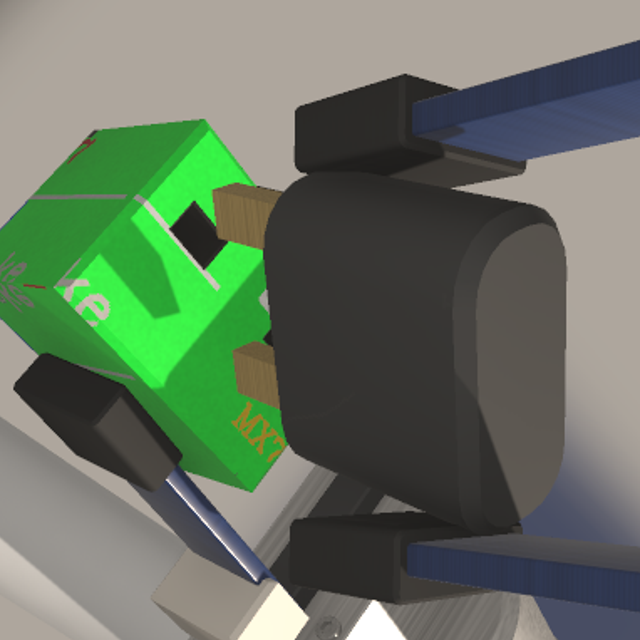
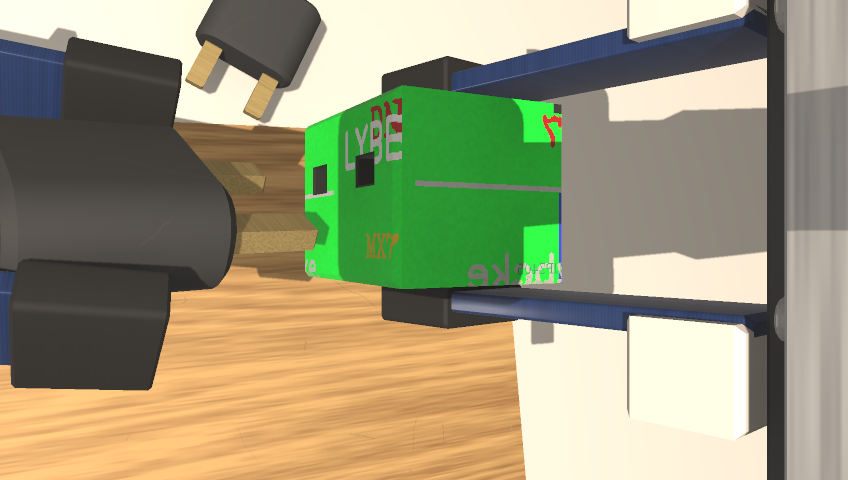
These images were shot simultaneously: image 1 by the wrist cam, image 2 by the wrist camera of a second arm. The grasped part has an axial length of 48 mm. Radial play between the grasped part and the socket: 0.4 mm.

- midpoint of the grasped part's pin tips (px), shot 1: (234, 290)
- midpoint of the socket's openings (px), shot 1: (245, 291)
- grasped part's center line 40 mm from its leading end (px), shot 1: (468, 364)
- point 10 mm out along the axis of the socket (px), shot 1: (287, 295)
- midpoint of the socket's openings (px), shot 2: (340, 175)
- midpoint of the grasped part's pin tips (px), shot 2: (283, 203)
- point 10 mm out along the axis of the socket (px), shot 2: (288, 172)
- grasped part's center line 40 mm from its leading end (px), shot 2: (42, 203)
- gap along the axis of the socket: 9.0 mm
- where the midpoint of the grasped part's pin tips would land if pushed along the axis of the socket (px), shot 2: (328, 204)
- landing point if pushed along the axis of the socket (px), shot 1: (197, 286)
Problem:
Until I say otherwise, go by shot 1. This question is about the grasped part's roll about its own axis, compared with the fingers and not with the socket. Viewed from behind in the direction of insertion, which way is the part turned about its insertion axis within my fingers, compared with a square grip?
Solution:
Anticlockwise
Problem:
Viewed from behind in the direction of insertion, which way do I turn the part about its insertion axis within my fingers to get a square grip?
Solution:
Clockwise
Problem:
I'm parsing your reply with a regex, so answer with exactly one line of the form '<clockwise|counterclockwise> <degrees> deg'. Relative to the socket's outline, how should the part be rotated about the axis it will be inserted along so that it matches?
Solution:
counterclockwise 29 deg
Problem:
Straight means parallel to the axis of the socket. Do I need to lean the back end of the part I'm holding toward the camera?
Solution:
Yes.
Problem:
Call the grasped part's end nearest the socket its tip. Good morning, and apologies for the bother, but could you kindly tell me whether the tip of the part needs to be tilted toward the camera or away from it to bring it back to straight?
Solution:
Away
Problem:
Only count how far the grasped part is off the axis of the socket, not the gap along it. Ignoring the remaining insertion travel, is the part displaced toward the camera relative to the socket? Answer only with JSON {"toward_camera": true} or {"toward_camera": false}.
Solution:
{"toward_camera": true}
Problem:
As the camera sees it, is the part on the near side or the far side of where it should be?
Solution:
the near side
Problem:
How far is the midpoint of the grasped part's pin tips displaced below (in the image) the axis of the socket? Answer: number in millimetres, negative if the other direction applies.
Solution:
0.0
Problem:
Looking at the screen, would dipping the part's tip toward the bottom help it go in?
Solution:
Yes
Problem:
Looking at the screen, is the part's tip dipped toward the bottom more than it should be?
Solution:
No
